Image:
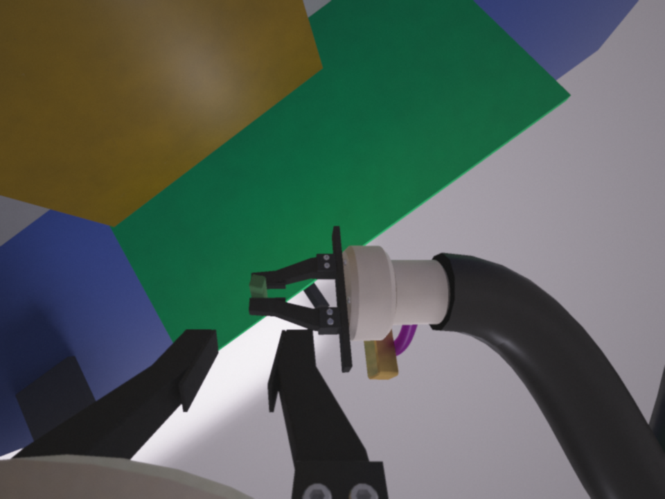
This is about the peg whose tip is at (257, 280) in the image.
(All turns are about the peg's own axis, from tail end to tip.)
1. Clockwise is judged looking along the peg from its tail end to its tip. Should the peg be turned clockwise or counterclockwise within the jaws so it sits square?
clockwise
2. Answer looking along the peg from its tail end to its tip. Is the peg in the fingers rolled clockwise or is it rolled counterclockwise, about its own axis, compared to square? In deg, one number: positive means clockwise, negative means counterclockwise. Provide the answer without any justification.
-13
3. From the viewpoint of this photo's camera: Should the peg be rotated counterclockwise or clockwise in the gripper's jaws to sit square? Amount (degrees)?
counterclockwise, 13 degrees
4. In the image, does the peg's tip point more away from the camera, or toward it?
toward
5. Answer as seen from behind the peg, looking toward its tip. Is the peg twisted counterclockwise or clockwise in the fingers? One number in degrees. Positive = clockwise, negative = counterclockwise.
-13
